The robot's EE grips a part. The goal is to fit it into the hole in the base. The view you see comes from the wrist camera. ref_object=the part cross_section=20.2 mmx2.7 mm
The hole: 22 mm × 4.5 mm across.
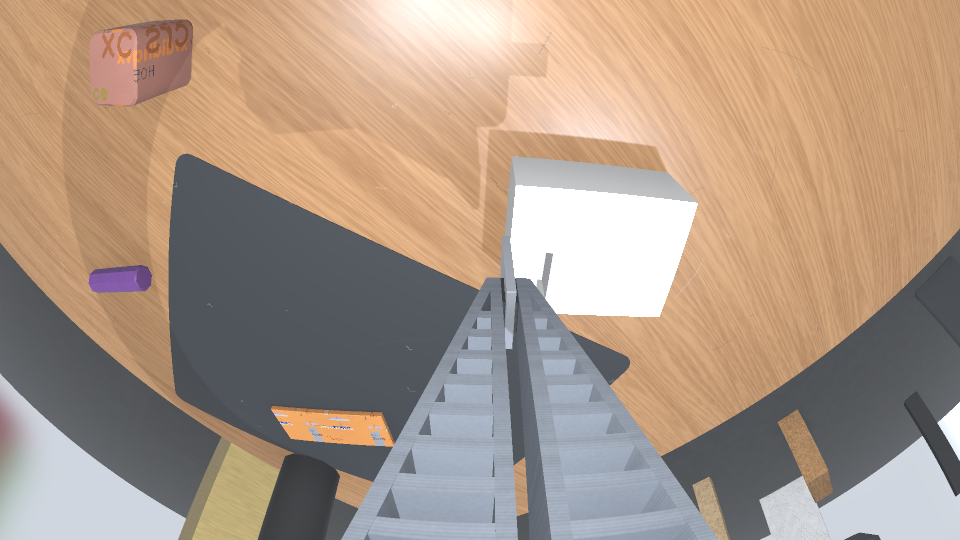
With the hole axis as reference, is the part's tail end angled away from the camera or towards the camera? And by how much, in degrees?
towards, 5°
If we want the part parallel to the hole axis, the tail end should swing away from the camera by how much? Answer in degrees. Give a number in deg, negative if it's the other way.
5
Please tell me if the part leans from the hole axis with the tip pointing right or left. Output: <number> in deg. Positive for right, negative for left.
-1
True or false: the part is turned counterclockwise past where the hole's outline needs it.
True
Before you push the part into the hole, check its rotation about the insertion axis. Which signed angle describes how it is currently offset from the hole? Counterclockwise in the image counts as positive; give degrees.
+2°
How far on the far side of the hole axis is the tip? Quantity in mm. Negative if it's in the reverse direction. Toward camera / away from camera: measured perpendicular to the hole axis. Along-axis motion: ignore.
-13.3
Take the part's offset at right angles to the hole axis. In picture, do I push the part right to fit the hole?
Yes
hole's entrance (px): [543, 278]
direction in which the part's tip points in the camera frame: [0.01, -0.49, 0.87]
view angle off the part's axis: 28°
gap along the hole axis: 5.7 mm
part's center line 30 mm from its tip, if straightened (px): [507, 316]
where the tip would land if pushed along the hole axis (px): [504, 253]
